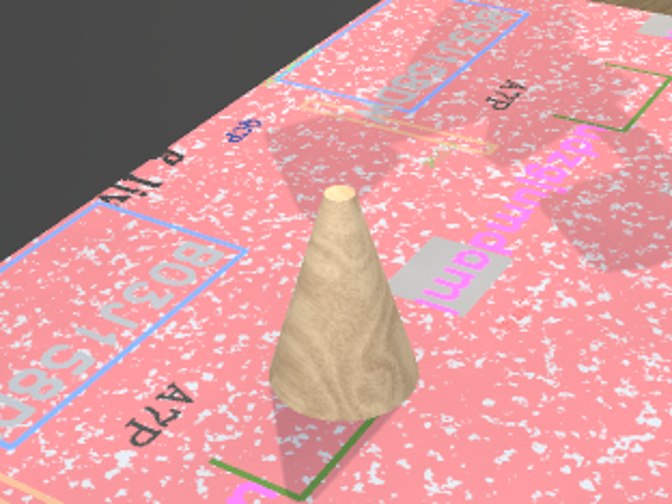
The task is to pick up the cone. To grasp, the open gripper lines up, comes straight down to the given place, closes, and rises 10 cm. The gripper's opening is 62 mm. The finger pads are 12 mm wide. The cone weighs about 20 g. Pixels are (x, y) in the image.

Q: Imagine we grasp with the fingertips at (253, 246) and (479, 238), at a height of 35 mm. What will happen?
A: A finger catches its edge, and pushes it aside.
